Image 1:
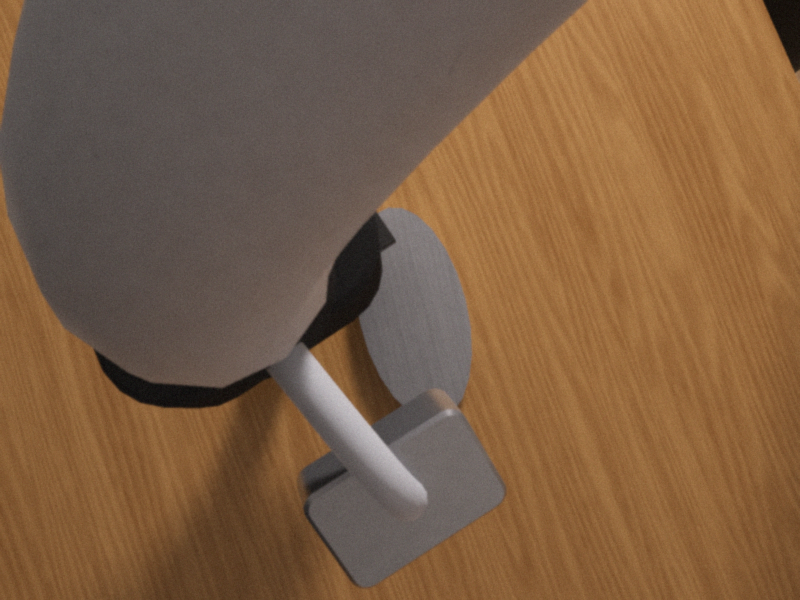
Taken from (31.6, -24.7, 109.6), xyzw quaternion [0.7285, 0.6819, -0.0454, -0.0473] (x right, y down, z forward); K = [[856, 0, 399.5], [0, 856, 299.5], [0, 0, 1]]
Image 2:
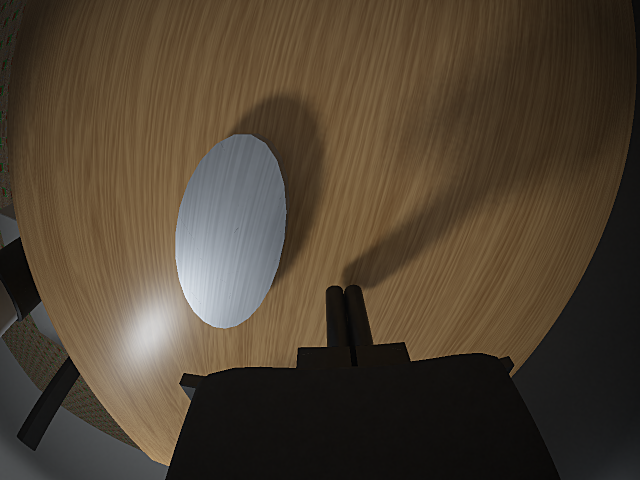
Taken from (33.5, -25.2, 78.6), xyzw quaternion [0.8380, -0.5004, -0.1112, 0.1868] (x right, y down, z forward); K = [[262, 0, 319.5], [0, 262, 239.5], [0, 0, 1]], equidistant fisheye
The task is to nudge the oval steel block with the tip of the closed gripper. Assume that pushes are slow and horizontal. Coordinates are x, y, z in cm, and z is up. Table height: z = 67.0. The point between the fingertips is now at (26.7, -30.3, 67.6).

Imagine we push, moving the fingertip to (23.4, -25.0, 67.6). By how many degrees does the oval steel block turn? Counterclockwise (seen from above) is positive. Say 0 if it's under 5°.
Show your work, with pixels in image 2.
The push goes from (343, 296) to (229, 299).
In image 2, it goes mostly left.
The center of mass is at (228, 243).
The push's line passes below the center of mass.
Pushing left, below the center of mass, turns it clockwise.
Answer: -27

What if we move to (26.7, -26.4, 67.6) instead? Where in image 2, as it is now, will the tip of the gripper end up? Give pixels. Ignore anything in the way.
(275, 266)
